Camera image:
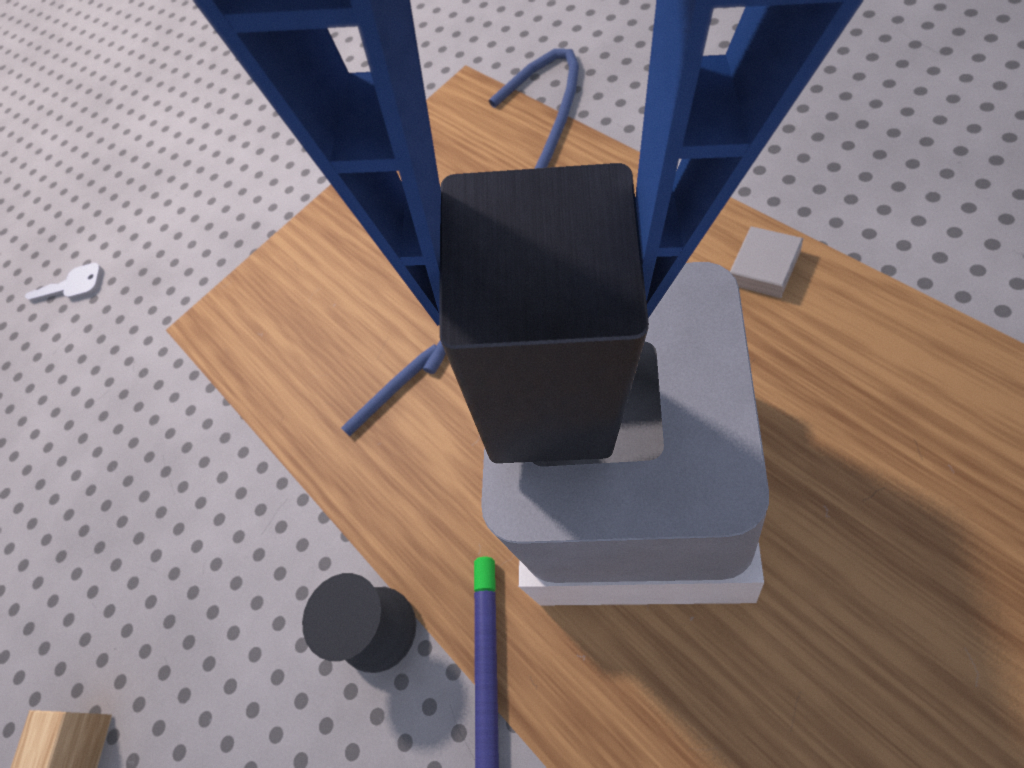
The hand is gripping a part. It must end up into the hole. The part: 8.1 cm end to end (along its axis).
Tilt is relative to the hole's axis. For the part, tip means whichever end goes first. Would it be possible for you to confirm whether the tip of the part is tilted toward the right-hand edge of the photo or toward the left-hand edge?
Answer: It is tilted toward the left-hand edge.
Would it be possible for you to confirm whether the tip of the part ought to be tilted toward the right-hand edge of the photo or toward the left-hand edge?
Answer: It ought to be tilted toward the right-hand edge.
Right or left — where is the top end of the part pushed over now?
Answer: It is pushed over to the right.
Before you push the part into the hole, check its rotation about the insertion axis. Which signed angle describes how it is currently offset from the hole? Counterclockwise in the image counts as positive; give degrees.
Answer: +2.3°
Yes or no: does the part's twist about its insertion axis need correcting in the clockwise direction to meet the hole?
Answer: Yes
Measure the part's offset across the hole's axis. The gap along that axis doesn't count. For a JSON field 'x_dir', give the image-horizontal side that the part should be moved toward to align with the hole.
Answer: right
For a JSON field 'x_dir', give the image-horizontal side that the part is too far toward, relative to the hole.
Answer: left
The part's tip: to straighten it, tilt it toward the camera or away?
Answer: Toward, by 10.3°.
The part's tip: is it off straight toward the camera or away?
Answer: Away, by 10.3°.
